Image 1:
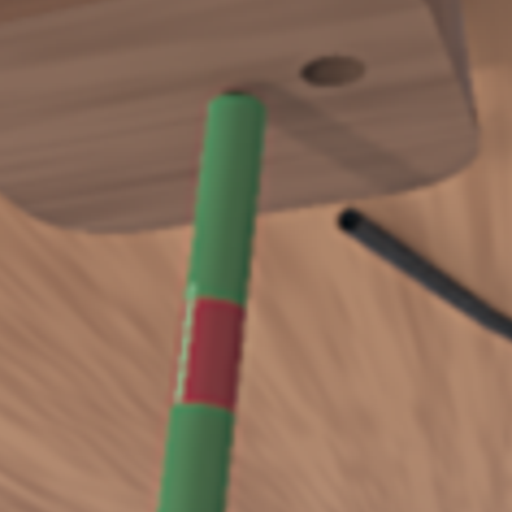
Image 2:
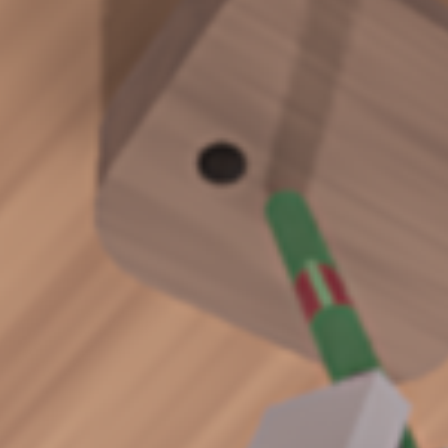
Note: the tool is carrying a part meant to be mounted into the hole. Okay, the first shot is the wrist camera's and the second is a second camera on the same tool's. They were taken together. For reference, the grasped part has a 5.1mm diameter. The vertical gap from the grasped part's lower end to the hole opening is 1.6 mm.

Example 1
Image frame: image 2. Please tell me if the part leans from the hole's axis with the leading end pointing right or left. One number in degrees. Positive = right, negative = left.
-4

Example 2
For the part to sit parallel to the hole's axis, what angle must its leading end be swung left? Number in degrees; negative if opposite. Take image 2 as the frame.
-4

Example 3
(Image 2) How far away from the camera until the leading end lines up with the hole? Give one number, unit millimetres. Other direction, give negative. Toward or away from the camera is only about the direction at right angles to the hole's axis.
-6.0

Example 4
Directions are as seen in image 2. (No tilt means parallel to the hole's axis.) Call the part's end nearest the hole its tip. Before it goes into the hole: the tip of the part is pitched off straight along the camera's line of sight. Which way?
Toward the lens

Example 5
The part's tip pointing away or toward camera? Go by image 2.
toward
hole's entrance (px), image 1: (333, 71)
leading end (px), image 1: (239, 102)
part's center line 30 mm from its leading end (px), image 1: (198, 450)
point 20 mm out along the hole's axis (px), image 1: (350, 294)
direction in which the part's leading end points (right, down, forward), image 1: [0.13, -0.87, 0.47]
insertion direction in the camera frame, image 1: [0.00, -0.87, 0.49]
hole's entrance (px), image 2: (222, 164)
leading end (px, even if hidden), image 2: (285, 206)
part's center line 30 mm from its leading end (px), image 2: (341, 339)
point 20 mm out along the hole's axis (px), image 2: (232, 230)
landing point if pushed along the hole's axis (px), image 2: (284, 201)
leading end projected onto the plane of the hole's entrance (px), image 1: (238, 86)
